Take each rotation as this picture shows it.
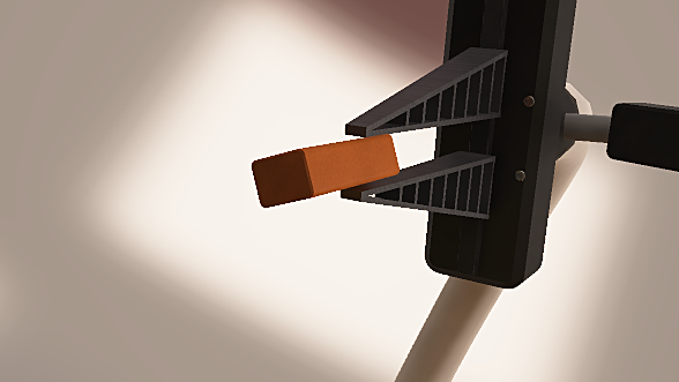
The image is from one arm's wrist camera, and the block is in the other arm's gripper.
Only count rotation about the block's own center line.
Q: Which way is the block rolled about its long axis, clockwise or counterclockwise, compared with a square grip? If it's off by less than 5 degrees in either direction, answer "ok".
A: Counterclockwise
